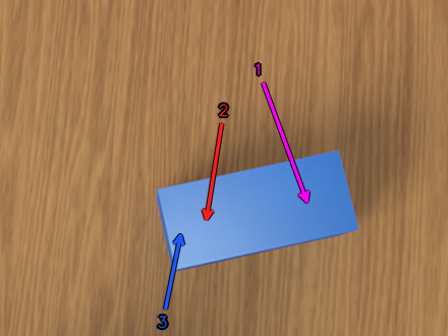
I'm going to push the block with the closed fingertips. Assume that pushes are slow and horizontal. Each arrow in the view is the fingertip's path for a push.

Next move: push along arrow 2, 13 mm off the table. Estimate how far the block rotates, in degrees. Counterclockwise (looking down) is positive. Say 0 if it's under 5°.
36
